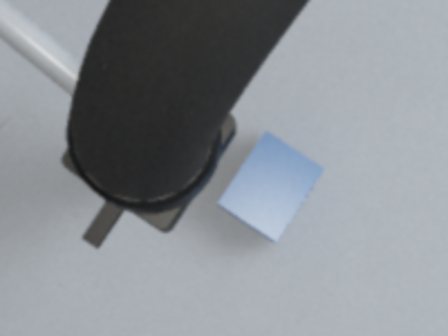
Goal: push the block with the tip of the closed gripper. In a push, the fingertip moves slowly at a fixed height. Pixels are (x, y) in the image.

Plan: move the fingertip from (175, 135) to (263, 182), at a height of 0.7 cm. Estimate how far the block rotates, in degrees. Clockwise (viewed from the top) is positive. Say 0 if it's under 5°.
0
